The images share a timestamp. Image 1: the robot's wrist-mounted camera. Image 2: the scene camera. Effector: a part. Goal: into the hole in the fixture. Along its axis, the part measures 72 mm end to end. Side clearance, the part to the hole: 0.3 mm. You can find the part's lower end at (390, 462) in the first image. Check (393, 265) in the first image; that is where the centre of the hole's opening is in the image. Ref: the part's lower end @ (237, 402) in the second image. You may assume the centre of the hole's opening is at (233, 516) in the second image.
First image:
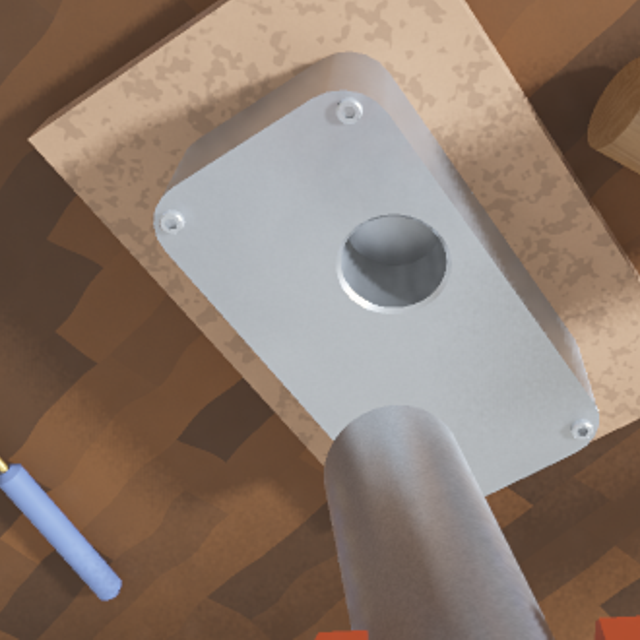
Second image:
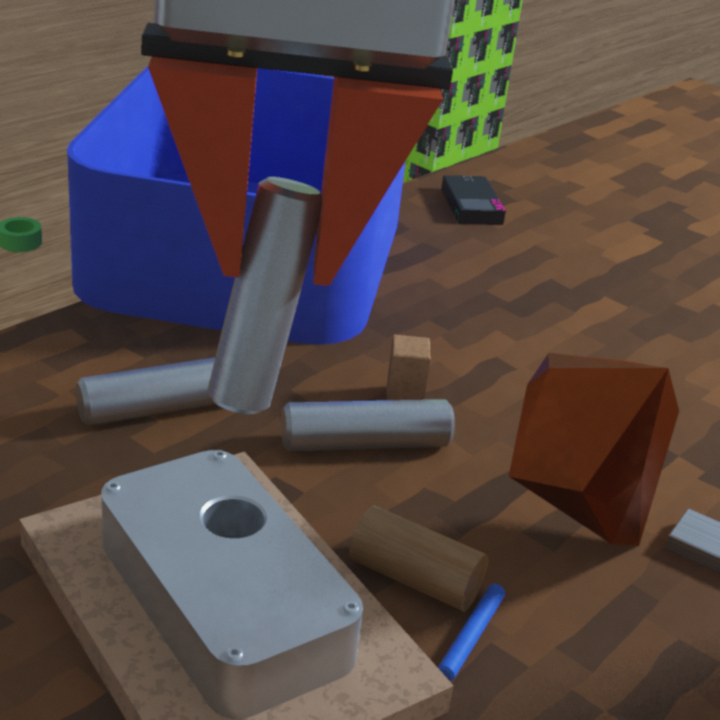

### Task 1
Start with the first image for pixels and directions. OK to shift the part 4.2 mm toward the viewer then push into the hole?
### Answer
Not yet. Swing the part's rear end 10° to the left and 14° away from the viewer, pivoting on its tip. Then make that move, and guide it straight in.
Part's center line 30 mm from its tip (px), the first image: (434, 592)
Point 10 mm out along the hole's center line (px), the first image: (393, 293)
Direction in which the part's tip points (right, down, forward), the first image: [-0.17, -0.20, 0.97]
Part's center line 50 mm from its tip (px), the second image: (275, 253)
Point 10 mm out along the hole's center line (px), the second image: (234, 493)
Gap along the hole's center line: 49.8 mm
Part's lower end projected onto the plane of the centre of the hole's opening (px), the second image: (231, 524)
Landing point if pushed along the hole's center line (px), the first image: (391, 283)
